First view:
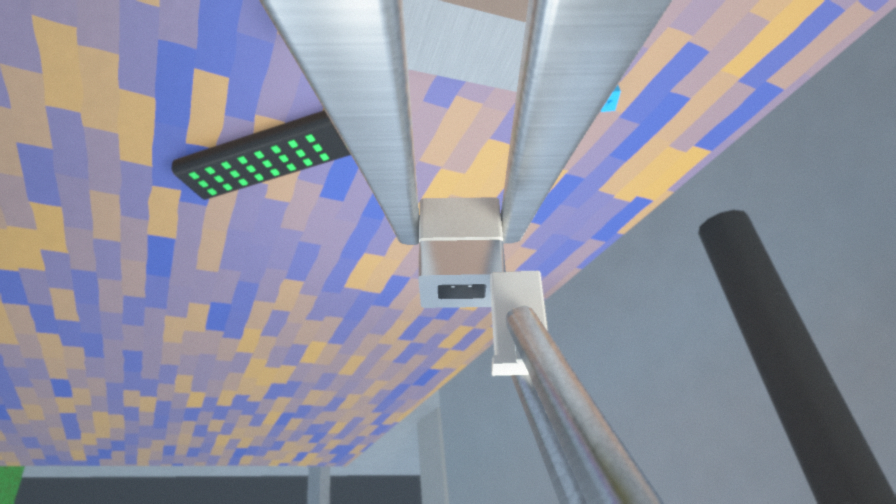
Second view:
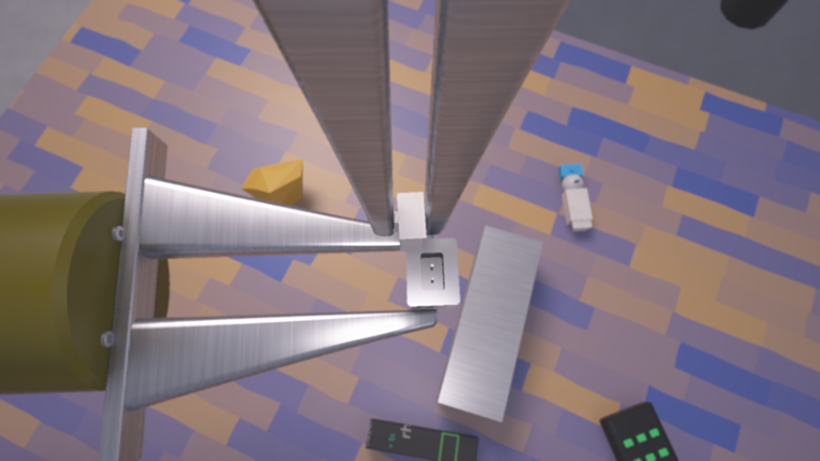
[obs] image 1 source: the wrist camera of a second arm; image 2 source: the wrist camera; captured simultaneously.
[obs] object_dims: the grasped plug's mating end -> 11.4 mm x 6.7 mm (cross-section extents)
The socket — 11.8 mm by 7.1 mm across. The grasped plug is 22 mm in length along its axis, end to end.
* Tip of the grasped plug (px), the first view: (514, 277)
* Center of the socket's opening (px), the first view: (461, 291)
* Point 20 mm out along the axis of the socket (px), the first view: (464, 369)
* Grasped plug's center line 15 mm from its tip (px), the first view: (520, 337)
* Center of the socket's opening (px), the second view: (432, 271)
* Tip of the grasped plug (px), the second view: (409, 233)
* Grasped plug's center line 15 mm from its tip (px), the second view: (410, 221)
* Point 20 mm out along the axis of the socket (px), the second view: (434, 260)
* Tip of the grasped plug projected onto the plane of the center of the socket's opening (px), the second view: (409, 233)
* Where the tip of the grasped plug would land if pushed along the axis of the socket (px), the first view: (514, 276)
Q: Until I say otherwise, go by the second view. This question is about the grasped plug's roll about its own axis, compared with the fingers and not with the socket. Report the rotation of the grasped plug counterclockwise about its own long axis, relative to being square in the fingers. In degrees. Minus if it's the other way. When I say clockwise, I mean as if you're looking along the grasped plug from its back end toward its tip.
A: 1.6
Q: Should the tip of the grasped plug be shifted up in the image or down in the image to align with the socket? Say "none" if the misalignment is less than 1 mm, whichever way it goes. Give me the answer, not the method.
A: Down
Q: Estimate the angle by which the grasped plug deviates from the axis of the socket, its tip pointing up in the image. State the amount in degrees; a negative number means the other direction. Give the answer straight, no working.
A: -0.3
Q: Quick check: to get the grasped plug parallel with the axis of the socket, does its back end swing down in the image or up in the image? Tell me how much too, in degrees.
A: 0.3° down
